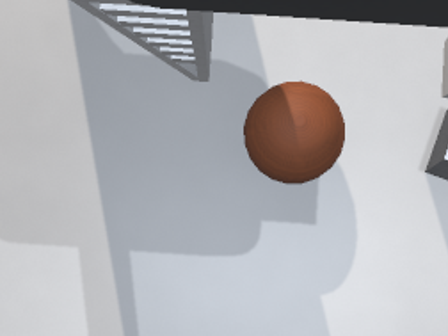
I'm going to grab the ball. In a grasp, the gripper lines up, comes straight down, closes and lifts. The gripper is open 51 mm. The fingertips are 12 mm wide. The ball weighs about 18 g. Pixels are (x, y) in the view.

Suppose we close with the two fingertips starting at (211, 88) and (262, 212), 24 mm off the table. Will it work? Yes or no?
No
